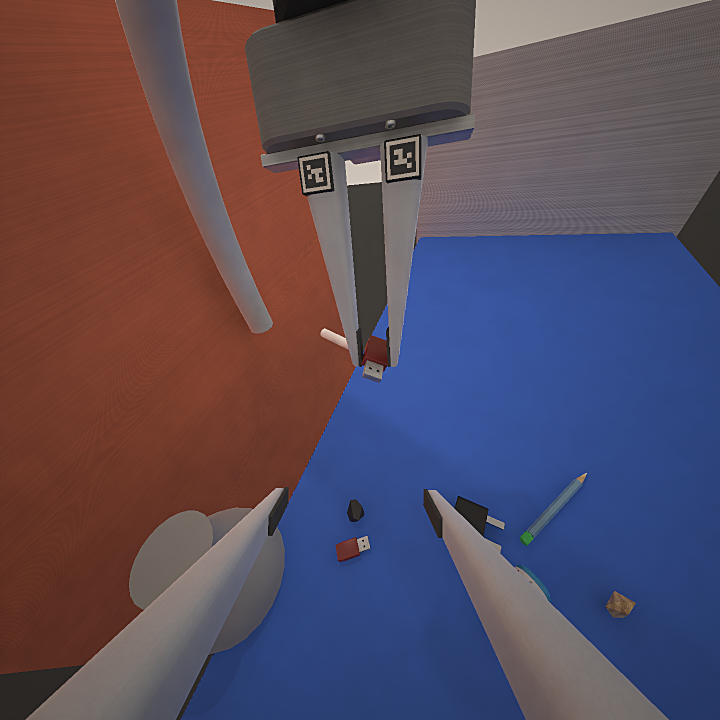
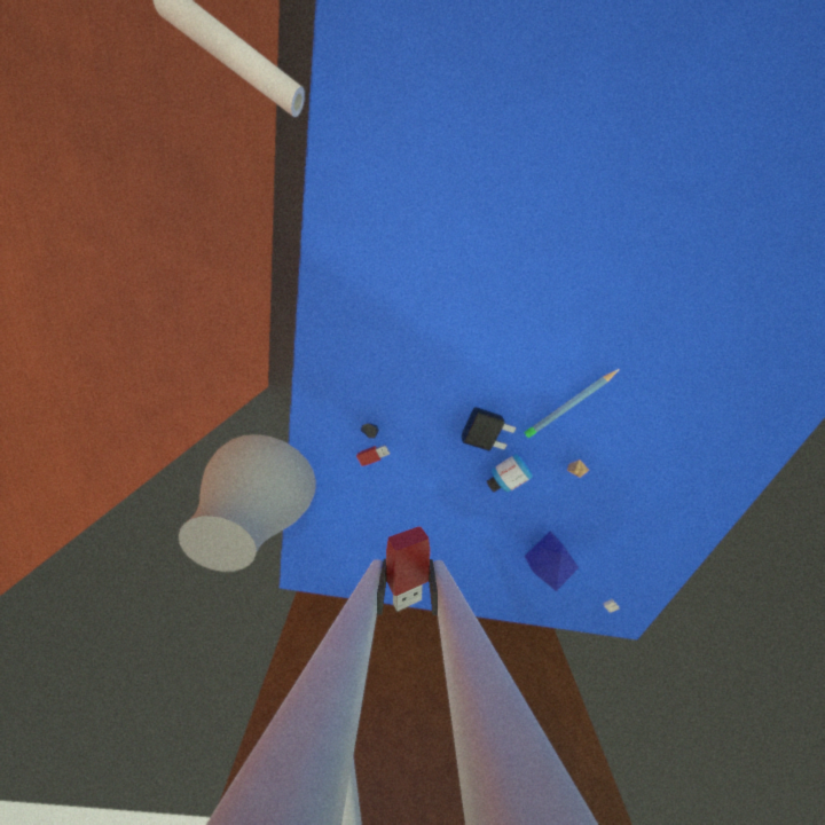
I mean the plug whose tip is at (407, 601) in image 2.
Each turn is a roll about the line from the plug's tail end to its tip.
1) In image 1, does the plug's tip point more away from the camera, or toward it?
Toward
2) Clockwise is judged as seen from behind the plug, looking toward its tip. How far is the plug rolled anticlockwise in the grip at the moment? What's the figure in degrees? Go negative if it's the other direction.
27
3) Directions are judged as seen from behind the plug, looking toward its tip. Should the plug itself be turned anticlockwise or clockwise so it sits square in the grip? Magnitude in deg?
Clockwise, 27 deg
